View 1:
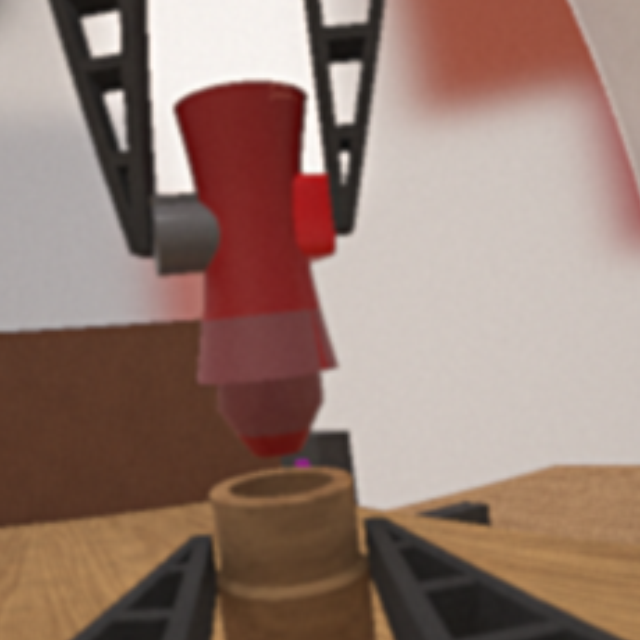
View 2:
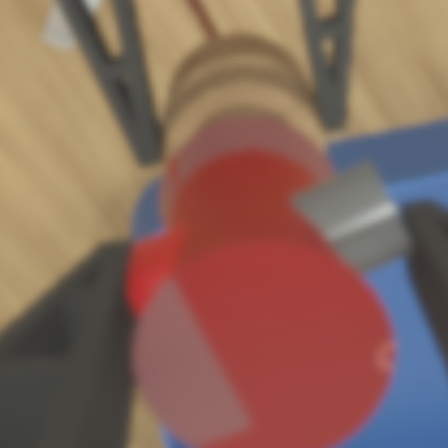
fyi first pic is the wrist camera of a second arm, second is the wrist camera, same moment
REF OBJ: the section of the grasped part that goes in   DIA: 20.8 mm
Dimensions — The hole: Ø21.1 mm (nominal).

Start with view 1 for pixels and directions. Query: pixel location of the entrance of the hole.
(281, 483)
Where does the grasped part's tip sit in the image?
(277, 451)
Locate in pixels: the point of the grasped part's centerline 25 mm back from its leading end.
(263, 326)
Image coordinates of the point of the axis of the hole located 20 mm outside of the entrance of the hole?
(269, 384)
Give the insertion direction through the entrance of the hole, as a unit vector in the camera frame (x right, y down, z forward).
[0.11, 0.99, -0.04]
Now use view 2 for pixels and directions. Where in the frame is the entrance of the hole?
(245, 161)
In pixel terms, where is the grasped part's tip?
(246, 172)
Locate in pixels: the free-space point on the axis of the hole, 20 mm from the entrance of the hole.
(248, 197)
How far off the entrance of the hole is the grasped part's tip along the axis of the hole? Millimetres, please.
6.5 mm
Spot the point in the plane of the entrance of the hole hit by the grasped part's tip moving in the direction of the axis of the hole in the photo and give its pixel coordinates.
(245, 161)
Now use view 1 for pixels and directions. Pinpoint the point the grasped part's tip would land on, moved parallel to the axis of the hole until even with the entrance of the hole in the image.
(281, 483)
